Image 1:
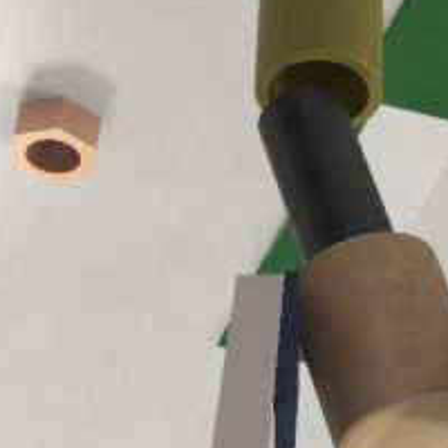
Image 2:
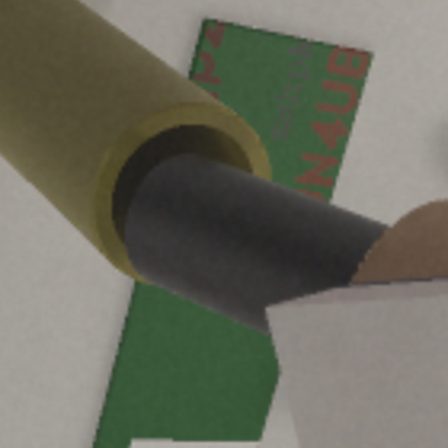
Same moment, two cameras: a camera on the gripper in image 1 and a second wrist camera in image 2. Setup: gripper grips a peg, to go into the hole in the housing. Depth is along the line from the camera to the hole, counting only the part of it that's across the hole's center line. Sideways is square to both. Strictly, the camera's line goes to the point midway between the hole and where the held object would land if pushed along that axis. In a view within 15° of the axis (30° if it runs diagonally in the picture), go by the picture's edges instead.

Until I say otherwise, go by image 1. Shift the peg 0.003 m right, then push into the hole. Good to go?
Not yet. Swing the peg's tail end 17° left, pivoting on its leading end. Then make that move, and guide it straight in.

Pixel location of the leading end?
[299, 113]

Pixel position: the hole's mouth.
[318, 94]

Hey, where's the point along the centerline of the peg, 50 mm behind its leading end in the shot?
[404, 395]

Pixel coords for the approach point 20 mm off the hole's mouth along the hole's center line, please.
[315, 202]

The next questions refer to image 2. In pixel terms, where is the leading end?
[173, 218]

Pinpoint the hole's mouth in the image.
[184, 197]

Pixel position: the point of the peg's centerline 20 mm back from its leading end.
[324, 280]

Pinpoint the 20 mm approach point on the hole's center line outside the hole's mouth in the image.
[279, 277]

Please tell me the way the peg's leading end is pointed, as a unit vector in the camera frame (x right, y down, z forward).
[-0.79, -0.32, 0.53]

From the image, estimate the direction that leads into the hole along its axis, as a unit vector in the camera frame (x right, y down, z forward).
[-0.57, -0.42, 0.70]

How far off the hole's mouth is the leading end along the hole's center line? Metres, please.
0.003 m

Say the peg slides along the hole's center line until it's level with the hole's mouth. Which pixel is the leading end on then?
[158, 205]

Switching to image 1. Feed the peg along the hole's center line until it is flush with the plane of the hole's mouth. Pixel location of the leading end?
[300, 95]

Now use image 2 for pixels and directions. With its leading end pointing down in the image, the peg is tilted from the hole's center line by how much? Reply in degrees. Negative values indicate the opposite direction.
13

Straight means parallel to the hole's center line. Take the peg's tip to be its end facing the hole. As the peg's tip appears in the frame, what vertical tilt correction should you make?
Tip tilted up
